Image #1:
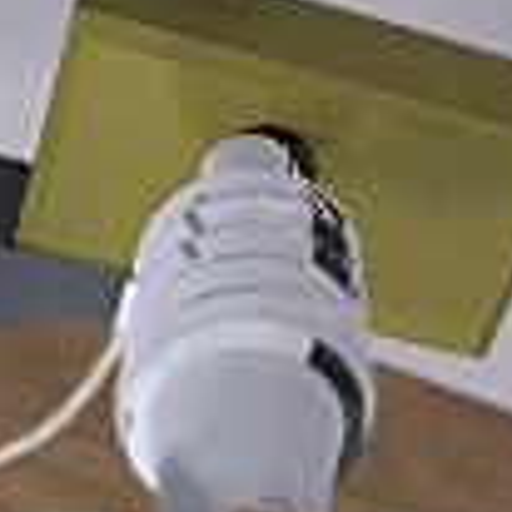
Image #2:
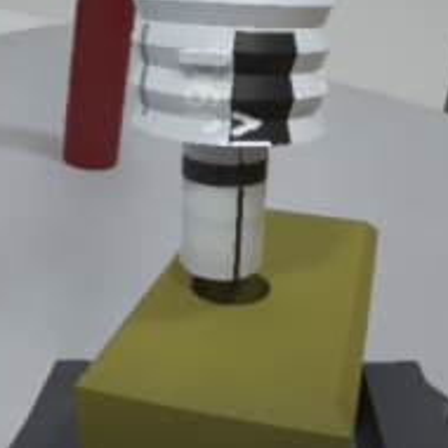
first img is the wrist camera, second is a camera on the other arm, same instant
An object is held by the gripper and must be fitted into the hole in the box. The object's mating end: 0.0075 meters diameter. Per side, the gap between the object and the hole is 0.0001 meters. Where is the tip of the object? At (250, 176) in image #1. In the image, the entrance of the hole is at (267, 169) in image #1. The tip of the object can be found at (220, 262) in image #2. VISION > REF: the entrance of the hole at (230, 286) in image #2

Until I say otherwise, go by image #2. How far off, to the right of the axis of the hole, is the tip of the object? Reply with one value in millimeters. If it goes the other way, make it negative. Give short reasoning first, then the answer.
Leading end at (220, 262), hole at (230, 286)
Gap along the axis ≈ 3.1 mm
Pushed straight in, it lands at (219, 292)
Its miss has a component of 10.9 px to the left
Scale that way ≈ 10.46 px/mm
Offset = 10.9 / 10.46 = 1.0 mm
Final answer: -1.0
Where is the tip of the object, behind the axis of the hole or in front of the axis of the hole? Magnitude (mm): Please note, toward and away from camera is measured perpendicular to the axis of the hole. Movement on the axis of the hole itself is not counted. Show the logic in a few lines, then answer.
Image #2: leading end at (220, 262), hole at (230, 286)
Image #1: leading end at (250, 176), hole at (267, 169)
Let g be the gap along the axis, d the offset away from image #2's camera, and s the offset to the right in image #2
s ≈ -1.0 mm
In image #2 it looks 2.1 mm out along the axis: 0.89 g + 0.46 d = 2.1
In image #1 it looks -1.3 mm across the axis (right is positive): 1.0 d - 0.05 s = -1.3
Solving: g = 3.1 mm, d = -1.4 mm
Final answer: in front, 1.4 mm
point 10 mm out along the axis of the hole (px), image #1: (266, 237)
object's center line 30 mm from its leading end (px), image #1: (244, 434)
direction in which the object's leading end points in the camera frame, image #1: [0.01, -0.52, 0.85]
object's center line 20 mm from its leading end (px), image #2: (230, 45)
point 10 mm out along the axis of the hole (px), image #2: (235, 188)
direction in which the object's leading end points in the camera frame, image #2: [-0.05, 0.92, 0.39]
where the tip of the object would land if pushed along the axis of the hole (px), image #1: (250, 156)
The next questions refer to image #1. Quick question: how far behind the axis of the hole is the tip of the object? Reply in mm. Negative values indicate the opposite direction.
-1.1
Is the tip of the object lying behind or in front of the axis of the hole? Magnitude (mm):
in front, 1.1 mm
